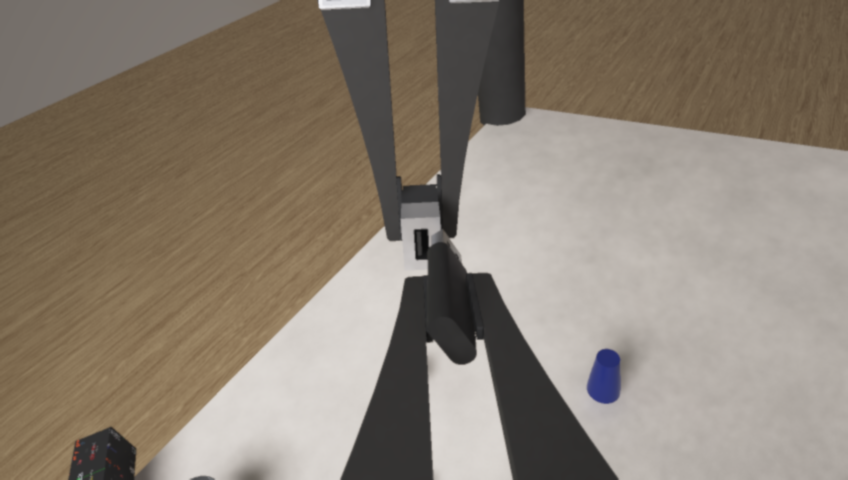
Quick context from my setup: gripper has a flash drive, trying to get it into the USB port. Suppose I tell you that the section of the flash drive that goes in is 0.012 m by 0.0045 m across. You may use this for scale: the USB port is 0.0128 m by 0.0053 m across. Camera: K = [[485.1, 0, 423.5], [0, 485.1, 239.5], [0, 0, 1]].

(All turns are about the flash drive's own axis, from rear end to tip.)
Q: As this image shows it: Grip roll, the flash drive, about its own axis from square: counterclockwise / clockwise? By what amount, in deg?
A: counterclockwise, 31°

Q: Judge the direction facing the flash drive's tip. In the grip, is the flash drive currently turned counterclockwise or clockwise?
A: clockwise
